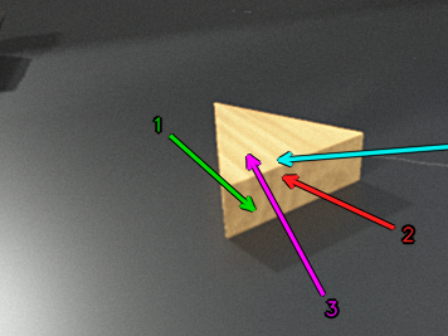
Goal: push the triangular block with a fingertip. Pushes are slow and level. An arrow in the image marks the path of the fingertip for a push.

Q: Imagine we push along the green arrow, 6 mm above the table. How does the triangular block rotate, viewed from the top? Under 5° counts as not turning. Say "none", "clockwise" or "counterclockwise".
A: counterclockwise
